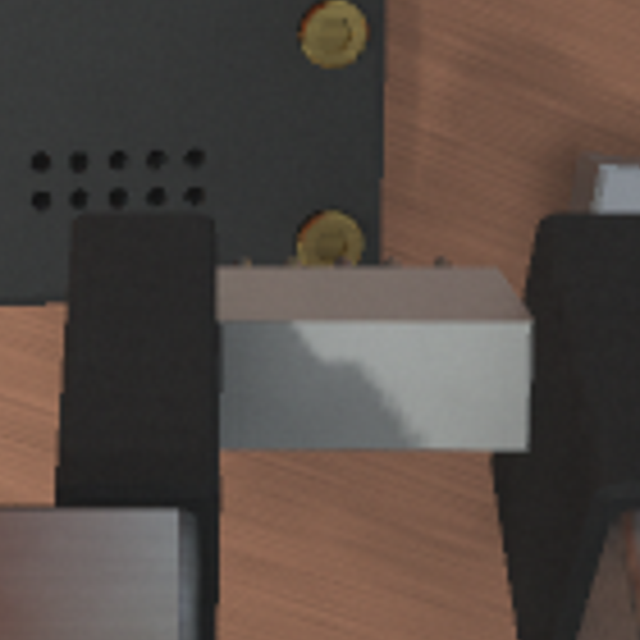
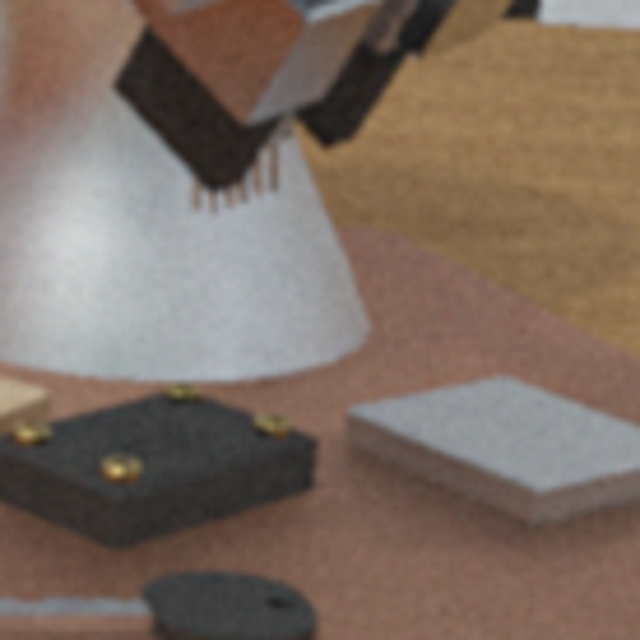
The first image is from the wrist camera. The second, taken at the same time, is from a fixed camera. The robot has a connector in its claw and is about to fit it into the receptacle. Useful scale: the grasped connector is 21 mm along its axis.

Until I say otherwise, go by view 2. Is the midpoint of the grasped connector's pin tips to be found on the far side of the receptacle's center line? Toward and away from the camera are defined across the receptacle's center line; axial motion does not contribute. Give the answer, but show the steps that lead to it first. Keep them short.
View 2: leading end at (235, 200), receptacle at (163, 442)
View 1: leading end at (341, 290), receptacle at (118, 179)
Let g be the gap along the axis, d the offset away from view 2's camera, and s the offset to the right in view 2
s ≈ 7.5 mm
In view 2 it looks 39.3 mm out along the axis: 0.94 g + 0.33 d = 39.3
In view 1 it looks 11.0 mm across the axis (right is positive): 0.96 d + 0.27 s = 11.0
Solving: g = 38.5 mm, d = 9.3 mm
Final answer: yes
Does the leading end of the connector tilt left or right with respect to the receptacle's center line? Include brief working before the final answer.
Leading end at (235, 200)
10 mm back along its center line: (235, 140)
If it were straight, that would be at (241, 138)
The difference has a component of 6.1 px left
At about 6.43 px/mm, that's 6.1 / 6.43 = 0.9 mm
Its tail end leans asin(0.9 / 10) = 5° that way, so its leading end points right
Final answer: right
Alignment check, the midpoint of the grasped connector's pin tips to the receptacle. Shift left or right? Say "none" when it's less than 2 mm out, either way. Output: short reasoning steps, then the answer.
Leading end at (235, 200), receptacle at (163, 442)
Gap along the axis ≈ 38.5 mm
Pushed straight in, it lands at (211, 428)
Its miss has a component of 46.7 px right
Scale that way ≈ 6.24 px/mm
Offset = 46.7 / 6.24 = 7.5 mm
Final answer: left
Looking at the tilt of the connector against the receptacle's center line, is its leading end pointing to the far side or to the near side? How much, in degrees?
5° to the far side
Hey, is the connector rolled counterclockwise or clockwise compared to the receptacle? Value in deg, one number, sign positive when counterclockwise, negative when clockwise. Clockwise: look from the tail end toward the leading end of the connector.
0
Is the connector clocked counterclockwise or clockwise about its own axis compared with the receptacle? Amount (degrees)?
0°
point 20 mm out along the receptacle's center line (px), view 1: (143, 233)
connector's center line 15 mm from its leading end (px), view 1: (363, 354)
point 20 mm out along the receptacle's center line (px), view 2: (175, 323)
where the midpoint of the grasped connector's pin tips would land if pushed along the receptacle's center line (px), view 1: (248, 174)
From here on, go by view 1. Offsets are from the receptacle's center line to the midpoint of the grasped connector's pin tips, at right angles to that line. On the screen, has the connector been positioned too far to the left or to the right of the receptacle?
It has been positioned too far to the right.
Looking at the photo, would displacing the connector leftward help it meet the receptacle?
Yes
